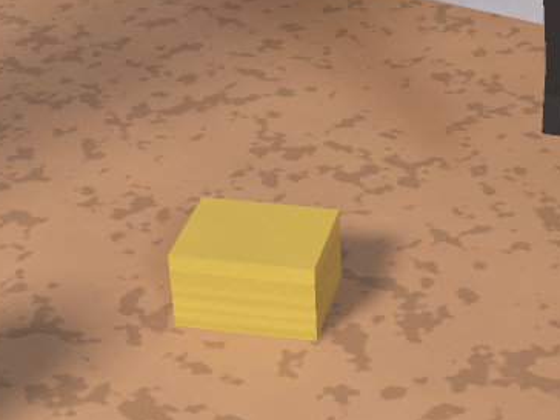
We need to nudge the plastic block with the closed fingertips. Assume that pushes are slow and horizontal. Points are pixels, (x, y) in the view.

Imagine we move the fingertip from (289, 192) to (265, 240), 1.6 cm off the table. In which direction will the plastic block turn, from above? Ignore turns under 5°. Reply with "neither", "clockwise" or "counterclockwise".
neither

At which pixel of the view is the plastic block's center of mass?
(257, 267)
